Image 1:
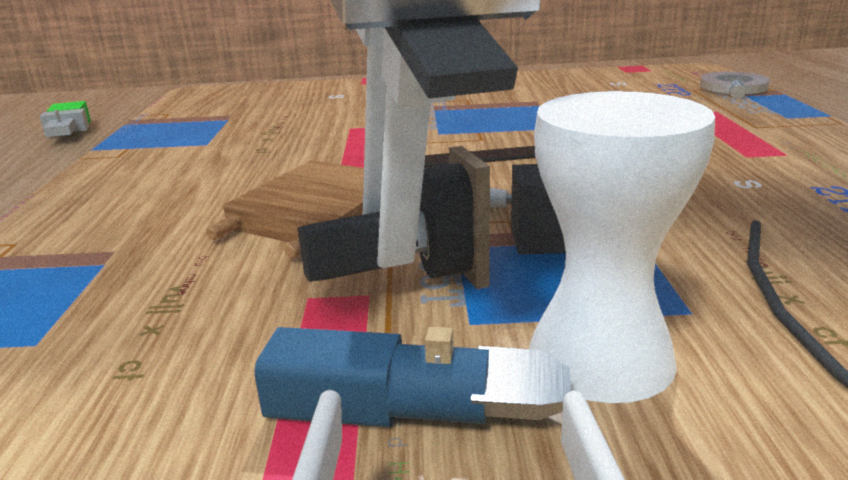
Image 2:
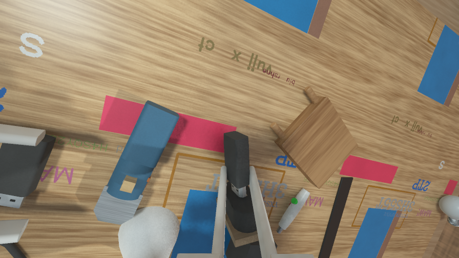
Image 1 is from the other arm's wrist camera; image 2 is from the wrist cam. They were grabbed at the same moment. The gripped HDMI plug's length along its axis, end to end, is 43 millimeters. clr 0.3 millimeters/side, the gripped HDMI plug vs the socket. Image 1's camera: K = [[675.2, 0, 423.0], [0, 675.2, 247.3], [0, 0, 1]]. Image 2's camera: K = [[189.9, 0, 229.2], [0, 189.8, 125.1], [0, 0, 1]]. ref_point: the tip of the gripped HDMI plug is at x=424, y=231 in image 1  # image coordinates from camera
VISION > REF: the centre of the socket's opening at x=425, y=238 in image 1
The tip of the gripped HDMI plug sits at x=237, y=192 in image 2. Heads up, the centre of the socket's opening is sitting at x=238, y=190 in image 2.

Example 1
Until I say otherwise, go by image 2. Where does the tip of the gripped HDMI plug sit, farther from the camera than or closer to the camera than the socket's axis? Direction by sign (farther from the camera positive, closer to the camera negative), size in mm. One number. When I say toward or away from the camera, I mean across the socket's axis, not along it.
-4.0

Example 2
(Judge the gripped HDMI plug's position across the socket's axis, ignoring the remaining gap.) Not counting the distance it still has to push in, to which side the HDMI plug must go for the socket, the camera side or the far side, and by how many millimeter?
To the far side, 4.0 mm.

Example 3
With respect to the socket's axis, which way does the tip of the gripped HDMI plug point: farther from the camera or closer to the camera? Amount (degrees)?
2° farther

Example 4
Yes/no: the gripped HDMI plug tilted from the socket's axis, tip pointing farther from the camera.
Yes

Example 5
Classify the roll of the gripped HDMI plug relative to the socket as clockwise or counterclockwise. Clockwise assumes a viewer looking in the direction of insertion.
Counterclockwise

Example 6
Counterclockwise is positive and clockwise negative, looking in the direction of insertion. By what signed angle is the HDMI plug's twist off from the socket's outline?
+11°
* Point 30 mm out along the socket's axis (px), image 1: x=341, y=253
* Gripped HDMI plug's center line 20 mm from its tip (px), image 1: x=369, y=241
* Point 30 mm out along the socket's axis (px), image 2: x=238, y=151
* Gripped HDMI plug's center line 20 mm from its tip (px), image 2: x=236, y=166
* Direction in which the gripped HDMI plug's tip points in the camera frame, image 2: [0.05, 0.96, 0.26]
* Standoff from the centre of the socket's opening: 0.8 mm
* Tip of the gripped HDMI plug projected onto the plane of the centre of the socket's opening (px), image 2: x=237, y=193
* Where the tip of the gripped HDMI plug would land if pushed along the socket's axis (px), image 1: x=426, y=230

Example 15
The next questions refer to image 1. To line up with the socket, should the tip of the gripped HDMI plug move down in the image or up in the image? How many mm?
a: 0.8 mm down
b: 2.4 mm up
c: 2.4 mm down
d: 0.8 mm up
c

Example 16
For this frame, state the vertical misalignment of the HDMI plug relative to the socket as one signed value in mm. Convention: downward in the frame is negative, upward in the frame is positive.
+2.4 mm
